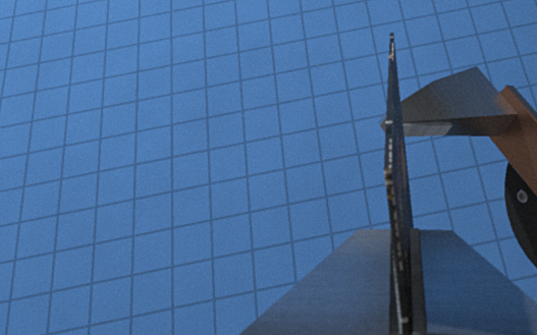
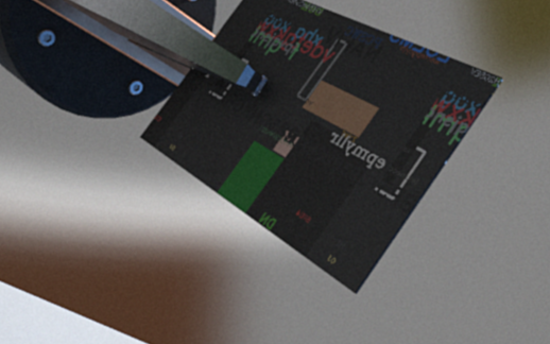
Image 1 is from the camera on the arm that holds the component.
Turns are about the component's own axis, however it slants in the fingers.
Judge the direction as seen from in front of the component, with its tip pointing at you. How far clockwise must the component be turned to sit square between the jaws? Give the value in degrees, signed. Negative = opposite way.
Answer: -7
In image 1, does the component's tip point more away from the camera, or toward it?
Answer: Away
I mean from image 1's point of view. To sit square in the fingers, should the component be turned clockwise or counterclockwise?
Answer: Clockwise
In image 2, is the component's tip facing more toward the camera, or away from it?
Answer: Toward
